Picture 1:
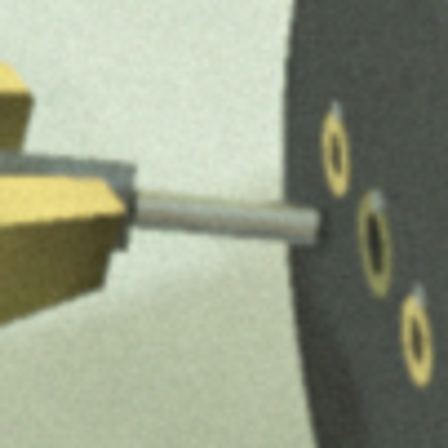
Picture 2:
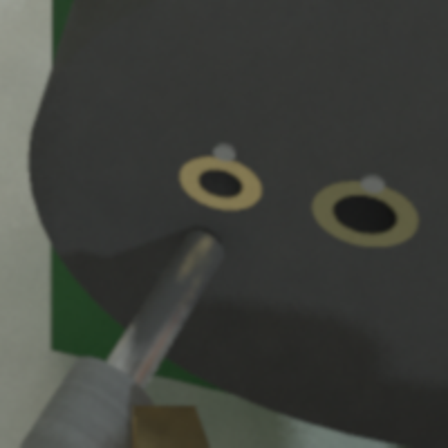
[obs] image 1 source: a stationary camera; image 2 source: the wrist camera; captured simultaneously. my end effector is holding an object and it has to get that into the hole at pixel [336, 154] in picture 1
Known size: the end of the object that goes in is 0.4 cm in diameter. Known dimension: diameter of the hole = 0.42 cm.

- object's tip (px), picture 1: (322, 225)
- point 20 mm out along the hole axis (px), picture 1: (123, 177)
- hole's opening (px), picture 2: (220, 183)
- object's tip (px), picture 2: (208, 241)
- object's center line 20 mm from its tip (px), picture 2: (102, 411)
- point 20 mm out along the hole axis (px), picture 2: (181, 383)
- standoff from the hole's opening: 0.6 mm
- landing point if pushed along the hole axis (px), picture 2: (209, 236)
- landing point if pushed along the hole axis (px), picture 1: (328, 224)
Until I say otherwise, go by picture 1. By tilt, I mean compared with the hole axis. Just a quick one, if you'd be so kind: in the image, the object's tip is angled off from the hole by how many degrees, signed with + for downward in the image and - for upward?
+11.4°
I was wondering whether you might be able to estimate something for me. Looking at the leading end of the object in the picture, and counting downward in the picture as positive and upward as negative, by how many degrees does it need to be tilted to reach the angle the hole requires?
-11.4°
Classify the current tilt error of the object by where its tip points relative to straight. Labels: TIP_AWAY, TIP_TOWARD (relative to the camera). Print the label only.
TIP_TOWARD
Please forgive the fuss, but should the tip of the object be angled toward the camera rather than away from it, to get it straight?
No
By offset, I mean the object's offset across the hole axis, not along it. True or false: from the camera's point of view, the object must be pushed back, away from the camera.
False
